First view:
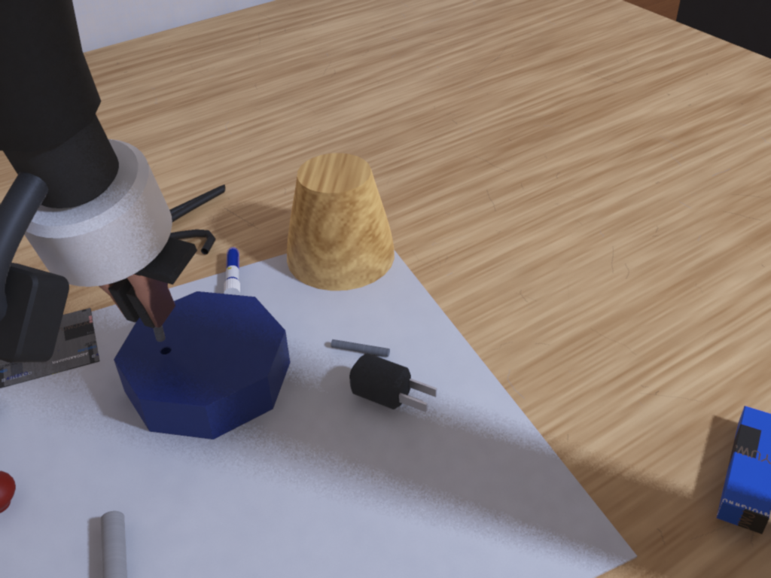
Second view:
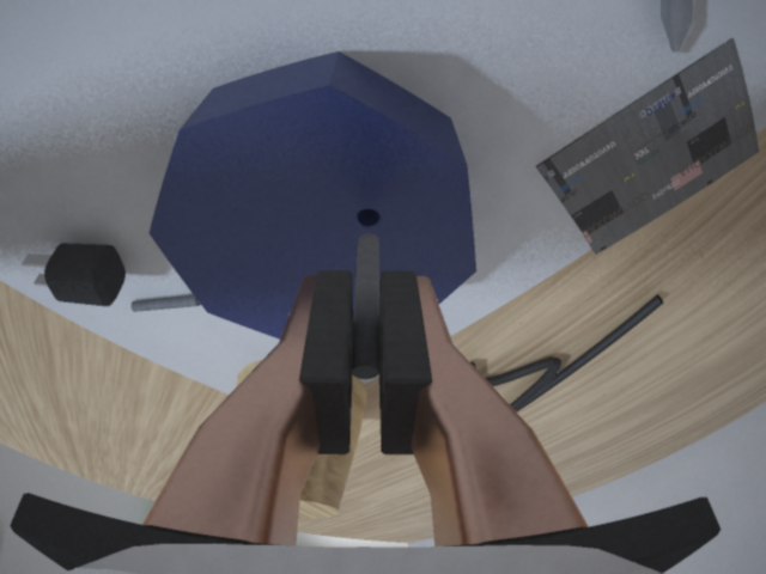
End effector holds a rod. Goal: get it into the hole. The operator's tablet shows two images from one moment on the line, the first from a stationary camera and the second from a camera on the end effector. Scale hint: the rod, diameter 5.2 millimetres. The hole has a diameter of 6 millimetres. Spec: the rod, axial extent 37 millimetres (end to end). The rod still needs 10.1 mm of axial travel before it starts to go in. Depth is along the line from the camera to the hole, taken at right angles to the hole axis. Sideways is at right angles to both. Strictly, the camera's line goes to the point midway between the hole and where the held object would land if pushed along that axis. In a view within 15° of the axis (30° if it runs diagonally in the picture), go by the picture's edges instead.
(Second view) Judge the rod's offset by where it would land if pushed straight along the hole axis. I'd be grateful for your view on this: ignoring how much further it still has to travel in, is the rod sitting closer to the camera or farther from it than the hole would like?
closer
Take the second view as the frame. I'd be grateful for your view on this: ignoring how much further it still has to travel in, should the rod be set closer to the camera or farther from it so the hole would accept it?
farther
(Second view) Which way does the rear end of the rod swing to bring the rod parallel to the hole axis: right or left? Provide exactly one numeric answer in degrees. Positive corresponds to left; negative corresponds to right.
-1
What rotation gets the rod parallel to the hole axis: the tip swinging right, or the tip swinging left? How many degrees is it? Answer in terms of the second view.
left, 1 degree
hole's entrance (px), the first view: (165, 350)
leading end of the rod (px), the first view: (160, 338)
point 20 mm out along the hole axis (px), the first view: (158, 325)
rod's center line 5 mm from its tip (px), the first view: (159, 332)
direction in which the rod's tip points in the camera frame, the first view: [0.02, 0.77, 0.64]
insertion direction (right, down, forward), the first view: [0.03, 0.77, 0.64]
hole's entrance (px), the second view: (368, 219)
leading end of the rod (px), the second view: (369, 241)
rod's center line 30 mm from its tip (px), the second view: (366, 343)
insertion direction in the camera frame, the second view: [-0.01, -0.73, 0.68]
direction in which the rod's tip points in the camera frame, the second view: [0.01, -0.74, 0.67]
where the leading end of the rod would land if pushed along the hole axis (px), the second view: (369, 216)
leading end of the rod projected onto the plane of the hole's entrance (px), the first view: (164, 351)
